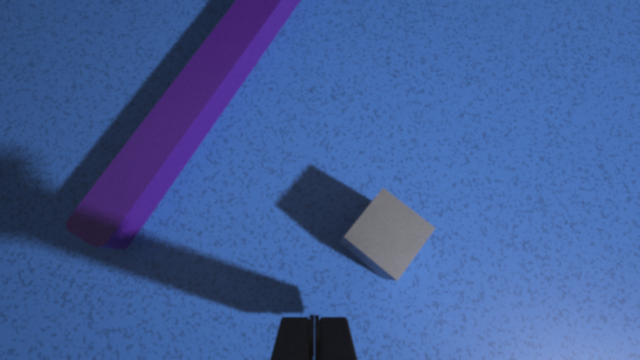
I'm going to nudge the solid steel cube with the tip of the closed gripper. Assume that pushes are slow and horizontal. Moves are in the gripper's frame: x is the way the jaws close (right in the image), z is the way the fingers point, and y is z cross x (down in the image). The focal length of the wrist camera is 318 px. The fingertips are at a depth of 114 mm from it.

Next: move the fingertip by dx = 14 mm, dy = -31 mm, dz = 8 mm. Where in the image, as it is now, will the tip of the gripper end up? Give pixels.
[351, 238]

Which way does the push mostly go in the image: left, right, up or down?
up

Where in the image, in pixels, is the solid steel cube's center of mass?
[383, 235]

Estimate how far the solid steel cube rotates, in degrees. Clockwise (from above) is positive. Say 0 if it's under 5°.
12
